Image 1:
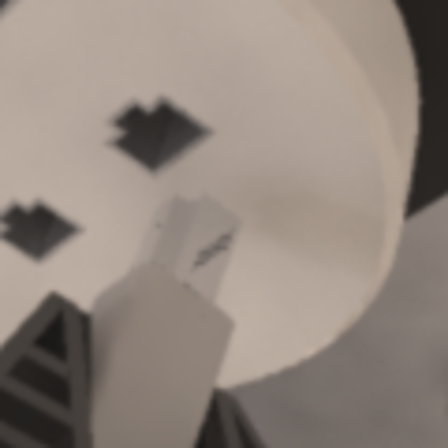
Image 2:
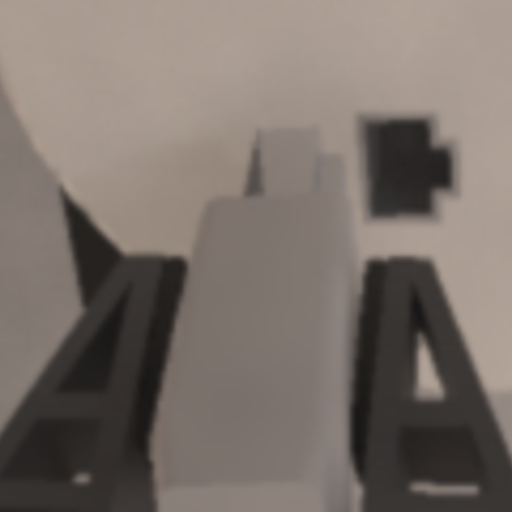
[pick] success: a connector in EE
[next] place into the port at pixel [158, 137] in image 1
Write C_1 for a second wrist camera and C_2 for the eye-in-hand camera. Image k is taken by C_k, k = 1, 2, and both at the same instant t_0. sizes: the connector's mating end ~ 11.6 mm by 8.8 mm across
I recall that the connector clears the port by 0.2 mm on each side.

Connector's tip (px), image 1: [198, 223]
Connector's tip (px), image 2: [293, 176]
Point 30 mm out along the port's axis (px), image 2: [378, 329]
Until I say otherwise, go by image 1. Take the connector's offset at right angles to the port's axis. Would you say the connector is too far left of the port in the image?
No
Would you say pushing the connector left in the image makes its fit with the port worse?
No
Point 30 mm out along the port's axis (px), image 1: [94, 317]
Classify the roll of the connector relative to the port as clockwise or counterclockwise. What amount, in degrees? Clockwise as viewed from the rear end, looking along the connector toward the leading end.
Counterclockwise, 1 deg
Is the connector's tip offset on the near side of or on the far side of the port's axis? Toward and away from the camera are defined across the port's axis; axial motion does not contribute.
Far side
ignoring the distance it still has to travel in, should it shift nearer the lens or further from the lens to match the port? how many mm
nearer the lens, 6.9 mm
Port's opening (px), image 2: [399, 169]
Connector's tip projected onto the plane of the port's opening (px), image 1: [208, 190]
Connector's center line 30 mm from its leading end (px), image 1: [128, 404]
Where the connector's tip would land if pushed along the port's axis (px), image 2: [300, 148]
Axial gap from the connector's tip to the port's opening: 6.0 mm
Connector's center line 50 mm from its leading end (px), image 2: [252, 491]
